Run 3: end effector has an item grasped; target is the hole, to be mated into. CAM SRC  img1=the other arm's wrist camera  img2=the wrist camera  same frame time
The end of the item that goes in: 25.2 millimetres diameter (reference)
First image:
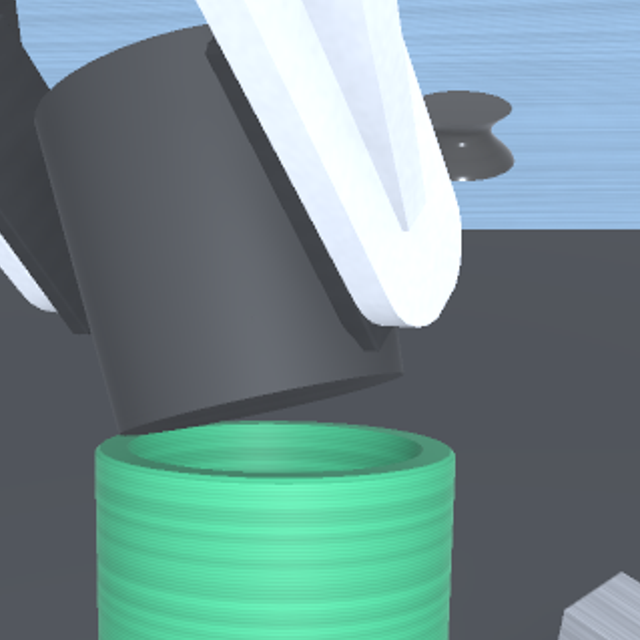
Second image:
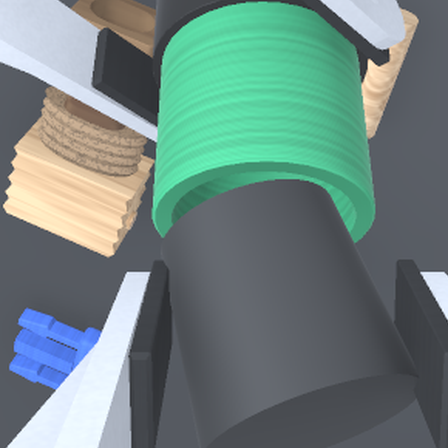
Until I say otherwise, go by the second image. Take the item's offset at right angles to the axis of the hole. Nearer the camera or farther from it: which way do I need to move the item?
Farther from it.
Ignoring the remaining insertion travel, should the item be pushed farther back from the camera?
Yes.
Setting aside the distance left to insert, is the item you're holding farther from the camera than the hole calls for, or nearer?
Nearer
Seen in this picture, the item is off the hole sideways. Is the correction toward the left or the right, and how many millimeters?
Toward the right, 2 mm
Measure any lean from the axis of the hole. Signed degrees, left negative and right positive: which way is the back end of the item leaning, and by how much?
+16°
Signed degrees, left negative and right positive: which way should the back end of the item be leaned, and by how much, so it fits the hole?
-16°
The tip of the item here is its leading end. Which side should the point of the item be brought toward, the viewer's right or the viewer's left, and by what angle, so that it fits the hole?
The viewer's right, 16°
